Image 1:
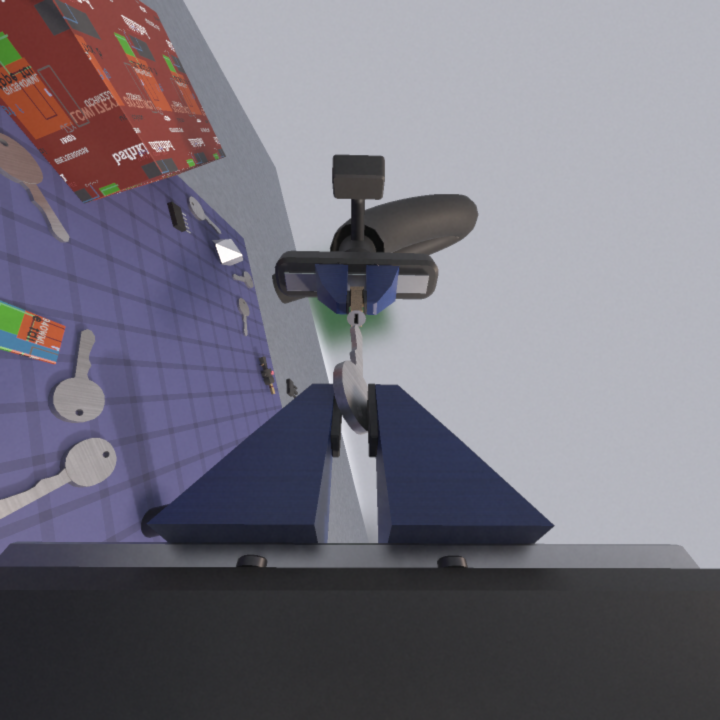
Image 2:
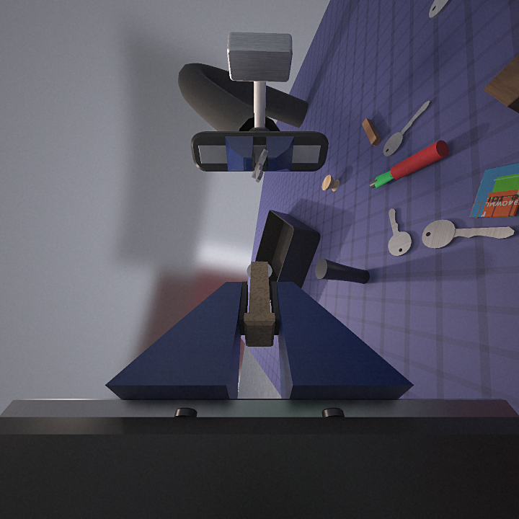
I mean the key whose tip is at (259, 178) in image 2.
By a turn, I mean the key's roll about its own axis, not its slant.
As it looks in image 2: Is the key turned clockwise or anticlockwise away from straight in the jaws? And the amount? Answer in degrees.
Clockwise, 27.7°

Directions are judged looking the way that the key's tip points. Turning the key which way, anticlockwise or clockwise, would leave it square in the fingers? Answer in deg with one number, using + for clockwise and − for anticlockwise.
27.7
